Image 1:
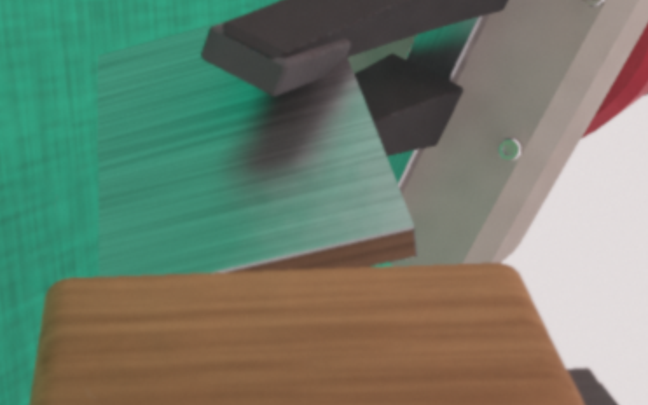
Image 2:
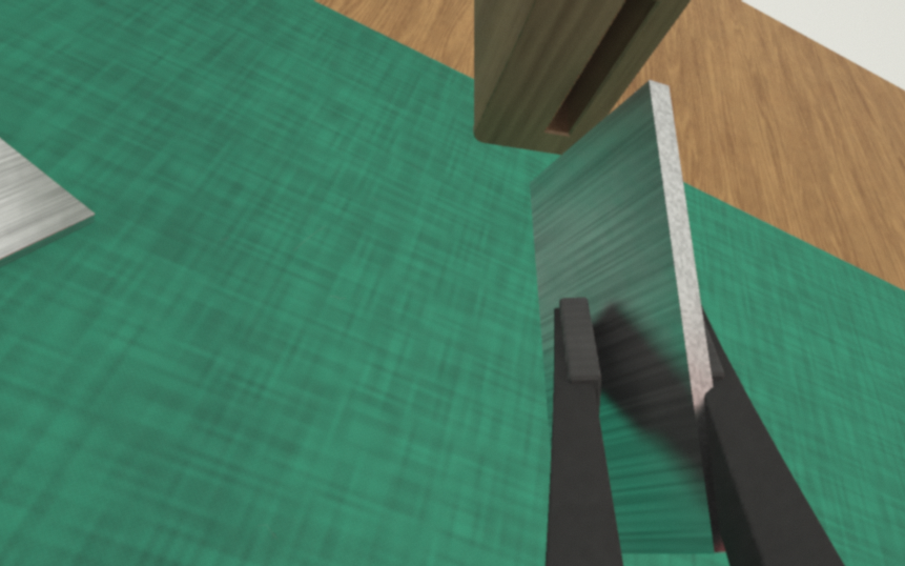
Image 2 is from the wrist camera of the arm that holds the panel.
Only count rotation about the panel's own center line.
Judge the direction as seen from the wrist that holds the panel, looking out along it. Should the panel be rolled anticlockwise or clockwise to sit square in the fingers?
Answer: Anticlockwise
